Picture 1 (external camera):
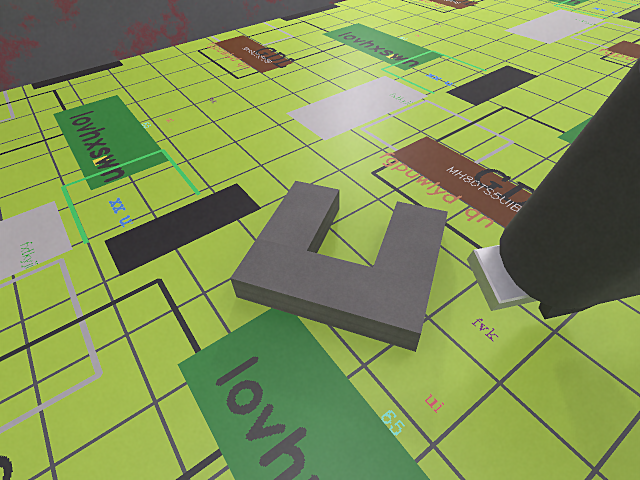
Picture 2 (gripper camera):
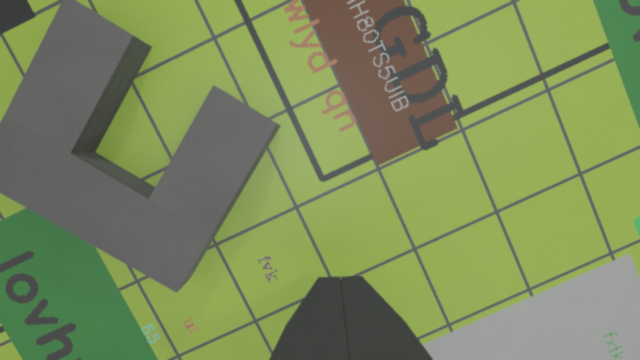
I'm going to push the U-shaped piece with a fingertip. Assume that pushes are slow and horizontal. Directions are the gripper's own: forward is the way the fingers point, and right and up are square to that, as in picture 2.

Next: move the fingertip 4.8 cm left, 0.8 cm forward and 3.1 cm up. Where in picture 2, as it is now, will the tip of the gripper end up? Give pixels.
[200, 197]

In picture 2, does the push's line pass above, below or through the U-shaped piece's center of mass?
Through it

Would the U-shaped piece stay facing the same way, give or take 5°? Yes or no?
Yes
